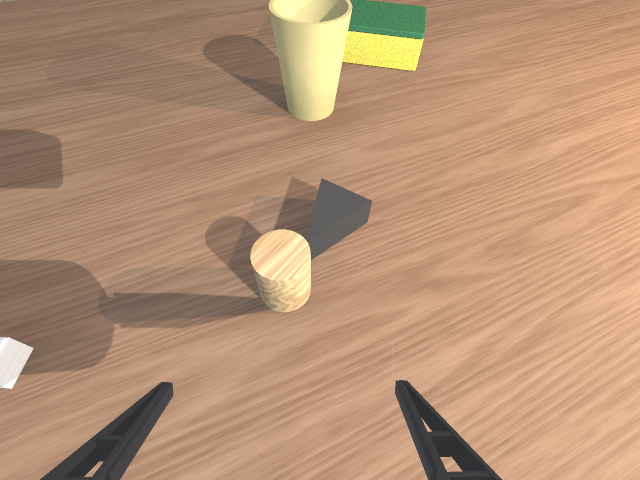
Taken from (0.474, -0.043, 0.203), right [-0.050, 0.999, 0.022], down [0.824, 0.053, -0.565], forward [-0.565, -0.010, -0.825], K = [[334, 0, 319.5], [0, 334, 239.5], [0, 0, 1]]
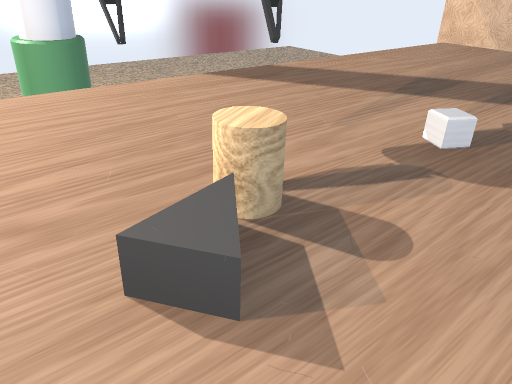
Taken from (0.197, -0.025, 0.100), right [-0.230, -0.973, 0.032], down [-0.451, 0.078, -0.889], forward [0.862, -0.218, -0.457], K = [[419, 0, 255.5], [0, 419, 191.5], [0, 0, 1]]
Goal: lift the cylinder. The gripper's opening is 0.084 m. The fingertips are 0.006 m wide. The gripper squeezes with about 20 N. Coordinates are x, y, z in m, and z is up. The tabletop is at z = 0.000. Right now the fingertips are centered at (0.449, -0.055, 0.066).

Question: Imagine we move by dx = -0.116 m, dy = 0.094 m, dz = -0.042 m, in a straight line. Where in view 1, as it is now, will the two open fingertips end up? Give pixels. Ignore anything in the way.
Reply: (384, 224) and (507, 224)

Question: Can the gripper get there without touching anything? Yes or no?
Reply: Yes

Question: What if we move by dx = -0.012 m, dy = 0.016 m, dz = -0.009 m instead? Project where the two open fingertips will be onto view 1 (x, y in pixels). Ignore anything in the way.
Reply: (228, 364) and (427, 363)

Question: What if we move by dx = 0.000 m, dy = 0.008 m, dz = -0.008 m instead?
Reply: (201, 393) and (410, 391)
